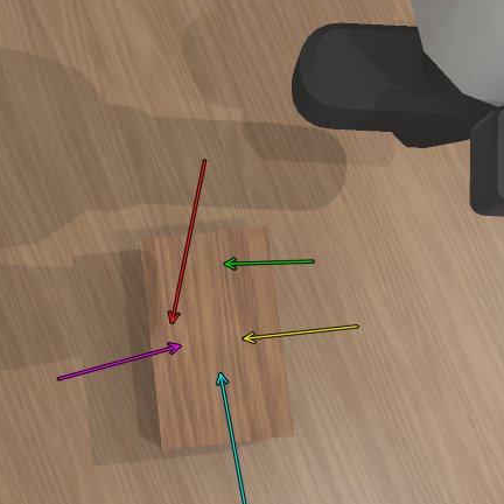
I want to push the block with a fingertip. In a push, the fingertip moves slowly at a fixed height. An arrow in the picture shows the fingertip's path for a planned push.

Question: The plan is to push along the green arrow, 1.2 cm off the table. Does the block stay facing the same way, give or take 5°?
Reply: No.
